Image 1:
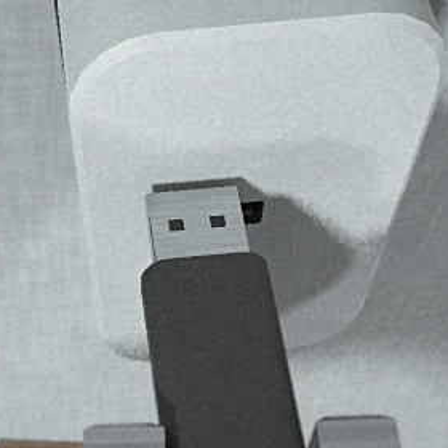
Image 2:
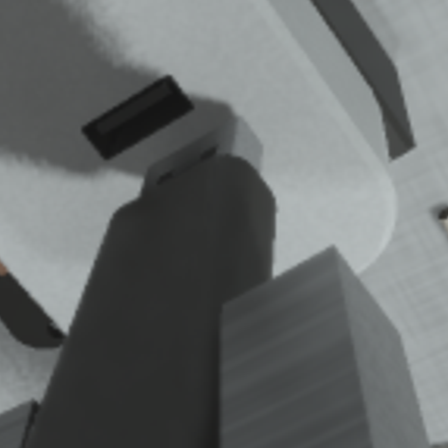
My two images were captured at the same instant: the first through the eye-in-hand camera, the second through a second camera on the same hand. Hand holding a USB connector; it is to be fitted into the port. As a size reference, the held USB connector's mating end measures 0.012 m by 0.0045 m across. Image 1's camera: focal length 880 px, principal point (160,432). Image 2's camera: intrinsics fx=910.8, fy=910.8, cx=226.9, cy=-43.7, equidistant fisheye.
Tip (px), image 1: (190,199)
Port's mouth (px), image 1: (219,216)
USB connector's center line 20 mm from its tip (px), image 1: (212,329)
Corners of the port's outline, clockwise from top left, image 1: (175,209), (264,200), (261,223), (175,231)
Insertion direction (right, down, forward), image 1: [-0.12, -0.90, 0.42]
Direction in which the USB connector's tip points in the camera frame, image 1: [-0.12, -0.90, 0.42]
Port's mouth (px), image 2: (136,118)
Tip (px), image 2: (205,156)
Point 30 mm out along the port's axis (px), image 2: (72,277)
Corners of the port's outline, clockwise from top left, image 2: (78,128), (169,72), (196,108), (105,162)
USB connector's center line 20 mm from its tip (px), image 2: (181,261)
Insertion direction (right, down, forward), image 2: [0.08, -0.25, 0.96]
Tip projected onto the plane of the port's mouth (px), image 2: (207,147)
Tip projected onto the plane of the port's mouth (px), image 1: (188,186)

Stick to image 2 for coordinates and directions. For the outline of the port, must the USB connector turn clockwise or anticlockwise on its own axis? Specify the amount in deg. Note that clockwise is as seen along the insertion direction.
1° anticlockwise

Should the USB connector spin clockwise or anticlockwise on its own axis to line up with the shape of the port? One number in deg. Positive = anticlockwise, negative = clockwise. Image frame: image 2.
+1

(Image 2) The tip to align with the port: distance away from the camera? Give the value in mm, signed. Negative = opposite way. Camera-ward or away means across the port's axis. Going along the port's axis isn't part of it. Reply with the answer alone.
-0.7

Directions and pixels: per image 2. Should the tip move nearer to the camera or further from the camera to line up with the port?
Nearer
